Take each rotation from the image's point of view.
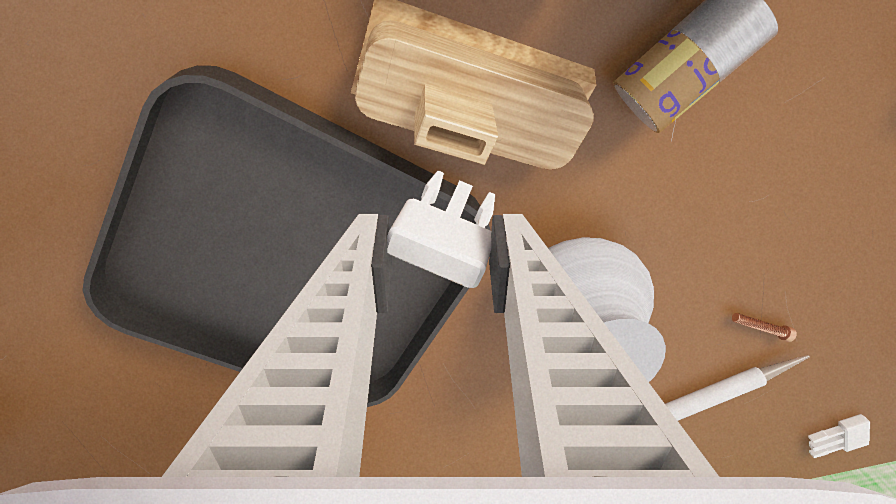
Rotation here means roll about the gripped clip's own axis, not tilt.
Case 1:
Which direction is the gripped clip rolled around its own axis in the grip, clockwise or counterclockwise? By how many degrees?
clockwise, 18.7°
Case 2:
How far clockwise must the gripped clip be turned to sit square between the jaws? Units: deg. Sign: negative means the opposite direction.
-18.7
